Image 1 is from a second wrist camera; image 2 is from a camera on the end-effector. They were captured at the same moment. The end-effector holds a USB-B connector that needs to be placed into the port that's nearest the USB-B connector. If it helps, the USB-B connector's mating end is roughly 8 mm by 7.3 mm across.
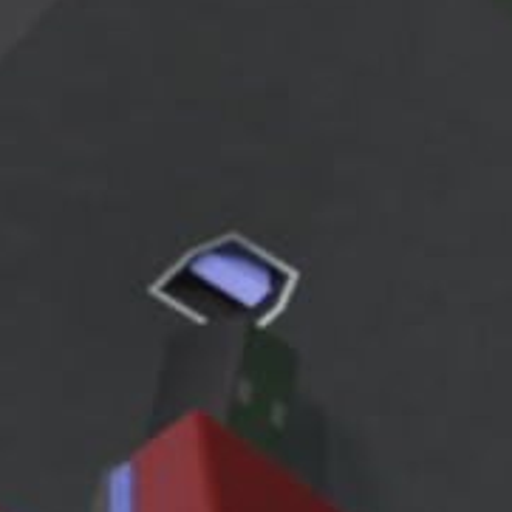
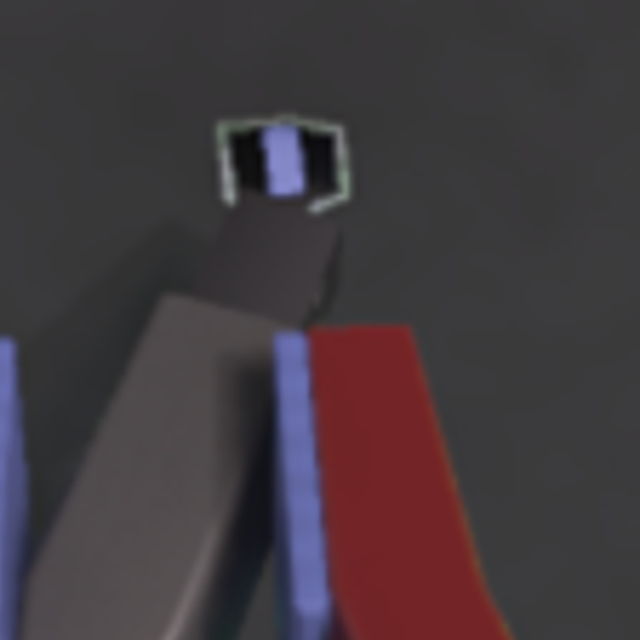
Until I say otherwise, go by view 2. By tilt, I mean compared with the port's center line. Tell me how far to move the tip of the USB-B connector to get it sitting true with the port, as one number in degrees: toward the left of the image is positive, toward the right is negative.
21°
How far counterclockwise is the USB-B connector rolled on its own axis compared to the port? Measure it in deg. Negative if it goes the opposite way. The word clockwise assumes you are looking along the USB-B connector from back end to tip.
-5
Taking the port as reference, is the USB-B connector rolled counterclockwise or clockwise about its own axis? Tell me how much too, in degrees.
Clockwise, 5°
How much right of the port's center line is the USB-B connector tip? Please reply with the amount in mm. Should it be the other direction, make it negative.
0
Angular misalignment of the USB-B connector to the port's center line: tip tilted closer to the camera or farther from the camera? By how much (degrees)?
Closer, 1°
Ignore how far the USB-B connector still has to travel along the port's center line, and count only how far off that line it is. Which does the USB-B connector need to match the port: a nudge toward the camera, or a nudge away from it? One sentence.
It needs a nudge toward the camera.
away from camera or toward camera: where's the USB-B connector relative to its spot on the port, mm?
away from camera, 1 mm
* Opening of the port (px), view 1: (230,286)
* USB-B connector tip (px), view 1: (241,345)
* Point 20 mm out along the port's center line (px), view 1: (241,482)
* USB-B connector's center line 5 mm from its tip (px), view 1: (228,404)
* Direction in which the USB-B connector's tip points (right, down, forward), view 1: [0.23, -0.73, 0.64]
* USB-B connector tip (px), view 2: (291,238)
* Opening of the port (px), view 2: (284,168)
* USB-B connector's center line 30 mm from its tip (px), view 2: (134,610)
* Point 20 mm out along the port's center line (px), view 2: (304,391)
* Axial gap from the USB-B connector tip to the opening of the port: 6 mm
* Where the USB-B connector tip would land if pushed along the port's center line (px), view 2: (285,176)
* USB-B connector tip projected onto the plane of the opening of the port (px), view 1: (237,290)
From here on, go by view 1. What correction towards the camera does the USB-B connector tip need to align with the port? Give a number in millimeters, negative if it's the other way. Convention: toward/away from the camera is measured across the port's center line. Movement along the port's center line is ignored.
1
